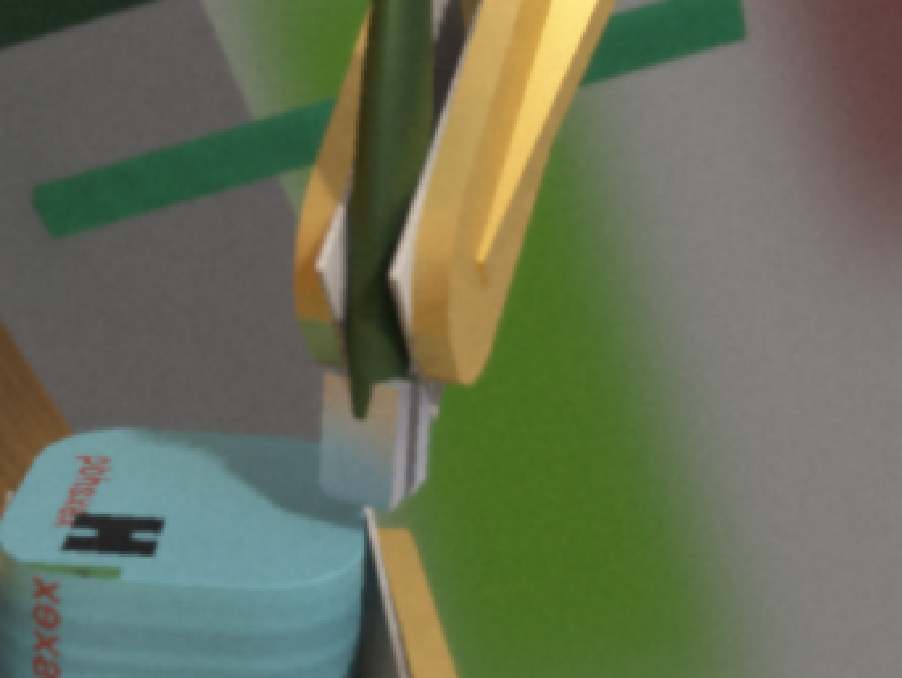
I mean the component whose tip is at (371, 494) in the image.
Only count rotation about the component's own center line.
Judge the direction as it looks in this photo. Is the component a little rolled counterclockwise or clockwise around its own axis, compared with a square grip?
clockwise
